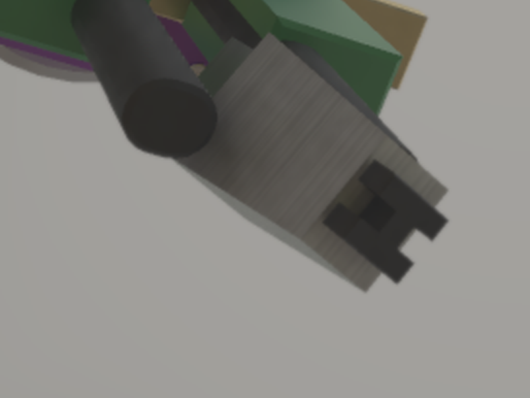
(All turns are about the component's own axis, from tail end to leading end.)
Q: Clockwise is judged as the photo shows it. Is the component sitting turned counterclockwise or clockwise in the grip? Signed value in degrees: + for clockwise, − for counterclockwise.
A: 22.5
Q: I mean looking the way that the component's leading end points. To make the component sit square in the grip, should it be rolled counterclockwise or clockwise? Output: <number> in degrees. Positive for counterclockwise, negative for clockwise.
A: -22.5
